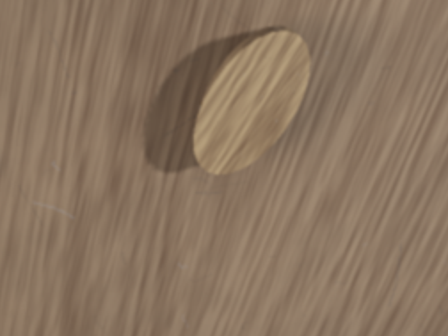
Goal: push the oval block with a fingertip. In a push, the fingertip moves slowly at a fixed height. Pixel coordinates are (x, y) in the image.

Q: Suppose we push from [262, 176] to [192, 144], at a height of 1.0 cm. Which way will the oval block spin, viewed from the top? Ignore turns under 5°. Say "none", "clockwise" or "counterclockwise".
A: clockwise
